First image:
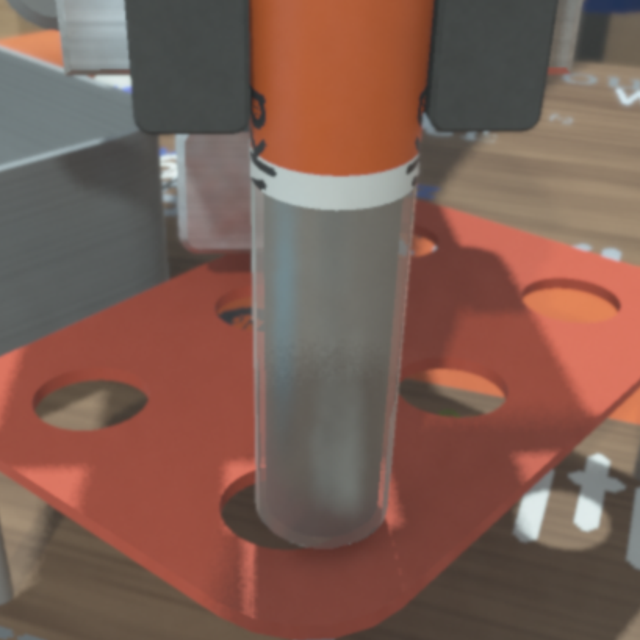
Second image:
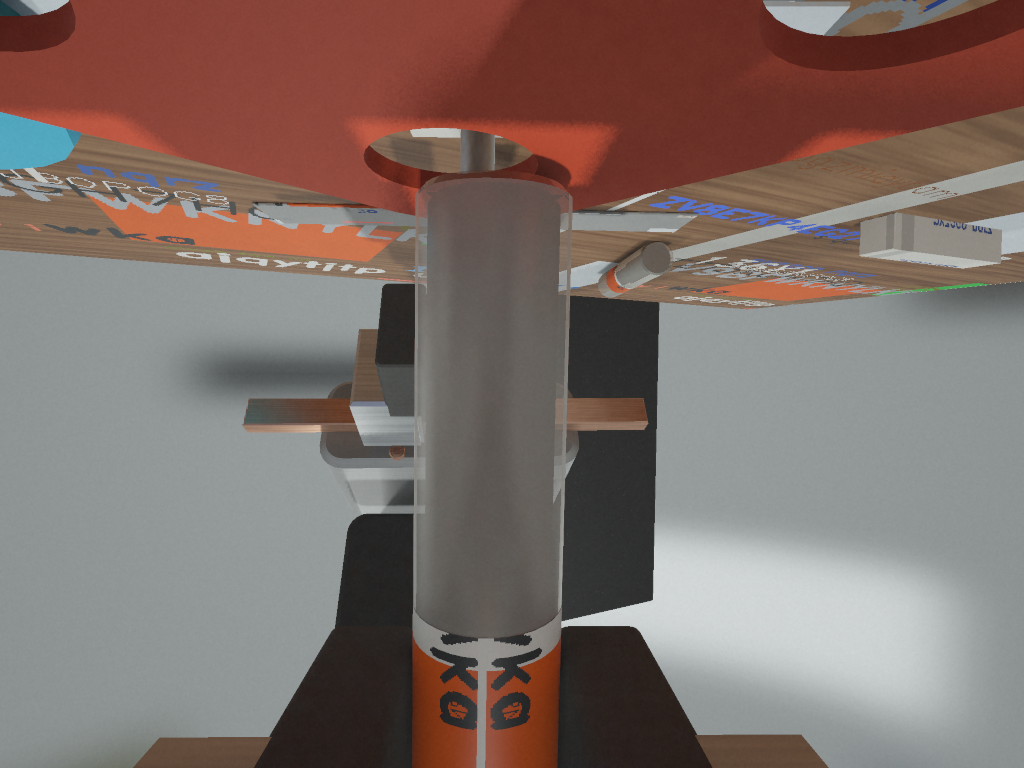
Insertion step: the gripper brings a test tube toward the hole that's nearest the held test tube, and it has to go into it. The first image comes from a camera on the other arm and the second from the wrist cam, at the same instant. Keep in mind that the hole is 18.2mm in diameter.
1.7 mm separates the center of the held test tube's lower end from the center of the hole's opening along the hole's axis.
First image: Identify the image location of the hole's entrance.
[286, 505]
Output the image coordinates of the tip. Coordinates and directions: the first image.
[321, 507]
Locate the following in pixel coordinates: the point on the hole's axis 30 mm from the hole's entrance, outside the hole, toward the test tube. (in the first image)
[287, 308]
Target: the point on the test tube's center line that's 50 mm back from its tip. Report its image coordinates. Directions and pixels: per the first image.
[335, 143]
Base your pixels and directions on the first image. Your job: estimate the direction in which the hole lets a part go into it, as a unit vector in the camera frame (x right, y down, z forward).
[-0.02, 0.83, 0.56]
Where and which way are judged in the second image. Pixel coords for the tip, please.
[494, 191]
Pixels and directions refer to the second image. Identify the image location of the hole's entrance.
[452, 165]
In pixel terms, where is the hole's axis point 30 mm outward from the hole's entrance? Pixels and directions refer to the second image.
[448, 448]
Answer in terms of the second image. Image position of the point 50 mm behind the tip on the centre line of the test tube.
[487, 623]
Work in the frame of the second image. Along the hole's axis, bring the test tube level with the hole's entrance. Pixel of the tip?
[494, 175]
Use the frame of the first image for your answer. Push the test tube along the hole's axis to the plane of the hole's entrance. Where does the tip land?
[321, 517]
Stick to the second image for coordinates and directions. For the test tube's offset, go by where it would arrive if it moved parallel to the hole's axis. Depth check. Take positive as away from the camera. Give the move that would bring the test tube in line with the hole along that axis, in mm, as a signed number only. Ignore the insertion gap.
-2.6
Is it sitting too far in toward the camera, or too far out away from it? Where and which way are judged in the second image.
Too far out away from it
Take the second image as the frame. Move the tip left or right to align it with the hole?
left
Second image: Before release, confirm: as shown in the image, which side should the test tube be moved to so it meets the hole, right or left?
Left
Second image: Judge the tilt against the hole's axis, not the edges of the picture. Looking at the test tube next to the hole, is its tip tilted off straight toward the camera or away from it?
Its tip is tilted off toward the camera.
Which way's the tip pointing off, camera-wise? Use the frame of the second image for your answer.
Toward the camera.
